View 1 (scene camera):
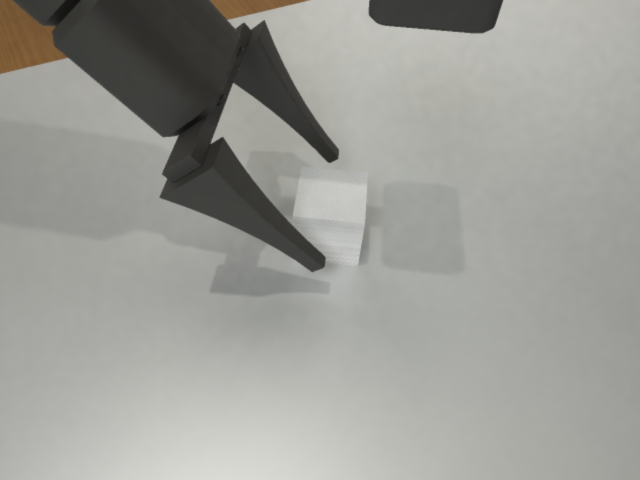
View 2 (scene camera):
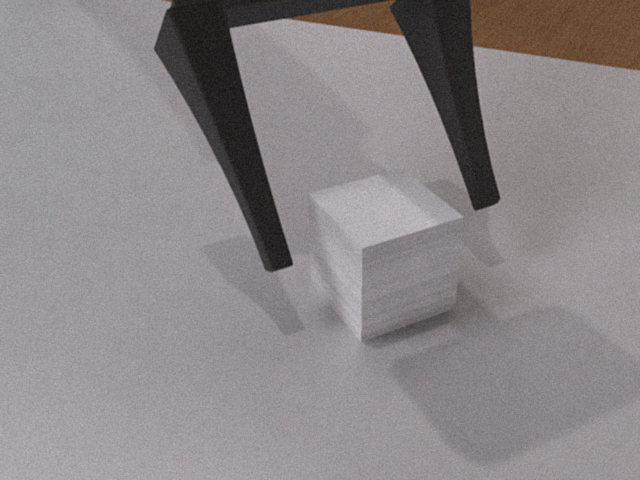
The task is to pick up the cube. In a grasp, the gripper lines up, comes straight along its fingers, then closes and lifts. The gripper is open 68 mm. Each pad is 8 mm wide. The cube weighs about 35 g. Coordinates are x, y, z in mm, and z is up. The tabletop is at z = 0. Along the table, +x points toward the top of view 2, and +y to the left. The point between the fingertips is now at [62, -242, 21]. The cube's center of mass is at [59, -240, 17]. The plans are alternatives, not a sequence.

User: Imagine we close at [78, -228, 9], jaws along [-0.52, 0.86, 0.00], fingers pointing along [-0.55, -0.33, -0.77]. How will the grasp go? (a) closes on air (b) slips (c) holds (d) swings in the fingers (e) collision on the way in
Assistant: a

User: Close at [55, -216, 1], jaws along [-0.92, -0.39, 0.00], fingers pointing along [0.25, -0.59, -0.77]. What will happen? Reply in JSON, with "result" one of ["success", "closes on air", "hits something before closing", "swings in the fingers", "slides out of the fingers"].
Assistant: {"result": "hits something before closing"}

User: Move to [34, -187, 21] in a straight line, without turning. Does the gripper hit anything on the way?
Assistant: Yes

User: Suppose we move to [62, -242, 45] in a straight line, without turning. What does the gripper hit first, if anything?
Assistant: Nothing

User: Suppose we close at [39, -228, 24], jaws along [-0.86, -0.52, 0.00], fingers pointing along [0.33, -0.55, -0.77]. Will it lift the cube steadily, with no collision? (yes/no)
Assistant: no

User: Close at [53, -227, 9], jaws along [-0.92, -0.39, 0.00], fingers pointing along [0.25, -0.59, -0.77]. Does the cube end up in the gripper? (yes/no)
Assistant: yes

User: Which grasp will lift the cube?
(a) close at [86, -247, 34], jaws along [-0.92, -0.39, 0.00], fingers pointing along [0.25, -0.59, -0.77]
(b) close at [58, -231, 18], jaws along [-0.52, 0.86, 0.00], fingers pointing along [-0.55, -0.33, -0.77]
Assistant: (b)

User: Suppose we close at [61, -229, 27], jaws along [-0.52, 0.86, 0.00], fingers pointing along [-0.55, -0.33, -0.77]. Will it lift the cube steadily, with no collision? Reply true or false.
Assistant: true

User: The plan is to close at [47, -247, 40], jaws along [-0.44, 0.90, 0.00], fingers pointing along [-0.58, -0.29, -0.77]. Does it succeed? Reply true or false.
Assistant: false

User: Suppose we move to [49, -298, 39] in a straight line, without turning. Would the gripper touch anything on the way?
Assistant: Yes.

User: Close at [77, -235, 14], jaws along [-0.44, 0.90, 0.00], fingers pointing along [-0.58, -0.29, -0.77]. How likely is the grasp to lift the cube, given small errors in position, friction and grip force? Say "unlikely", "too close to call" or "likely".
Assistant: too close to call

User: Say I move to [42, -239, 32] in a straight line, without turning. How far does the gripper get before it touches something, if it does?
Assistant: All the way
